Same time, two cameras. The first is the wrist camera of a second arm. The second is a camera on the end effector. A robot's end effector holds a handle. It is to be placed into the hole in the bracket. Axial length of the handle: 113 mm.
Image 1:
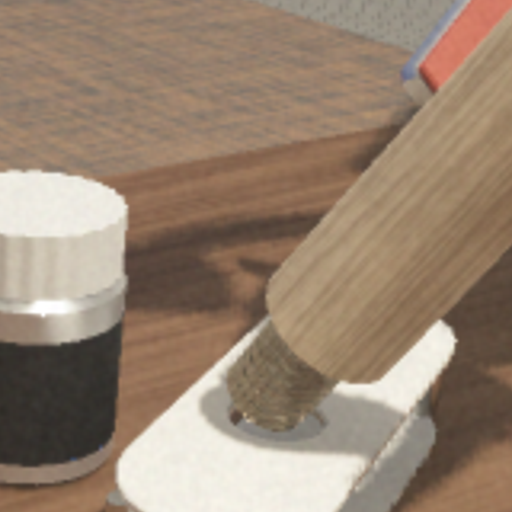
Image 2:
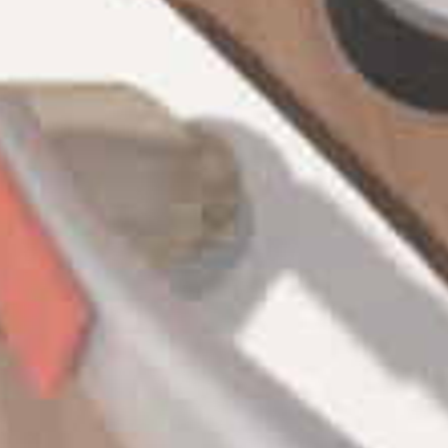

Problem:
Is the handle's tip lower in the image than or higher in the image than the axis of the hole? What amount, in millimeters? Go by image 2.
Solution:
higher, 2.7 mm

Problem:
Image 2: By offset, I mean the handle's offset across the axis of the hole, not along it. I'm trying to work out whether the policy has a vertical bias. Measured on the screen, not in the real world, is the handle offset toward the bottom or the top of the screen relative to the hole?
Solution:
Top

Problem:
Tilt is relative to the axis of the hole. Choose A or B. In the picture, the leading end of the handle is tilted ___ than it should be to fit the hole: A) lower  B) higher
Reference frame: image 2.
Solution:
B

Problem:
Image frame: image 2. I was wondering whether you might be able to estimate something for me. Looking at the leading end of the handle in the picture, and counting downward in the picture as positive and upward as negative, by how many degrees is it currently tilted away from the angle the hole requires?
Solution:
-9.1°
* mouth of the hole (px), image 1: [276, 416]
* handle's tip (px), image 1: [263, 396]
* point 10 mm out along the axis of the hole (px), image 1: [284, 365]
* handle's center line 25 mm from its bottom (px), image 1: [345, 308]
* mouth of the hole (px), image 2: [181, 224]
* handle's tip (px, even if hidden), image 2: [187, 191]
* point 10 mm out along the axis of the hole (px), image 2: [181, 202]
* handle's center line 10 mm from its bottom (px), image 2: [147, 195]
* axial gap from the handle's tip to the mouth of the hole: 3.9 mm
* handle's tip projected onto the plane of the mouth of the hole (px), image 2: [187, 200]
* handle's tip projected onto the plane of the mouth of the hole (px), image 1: [260, 416]
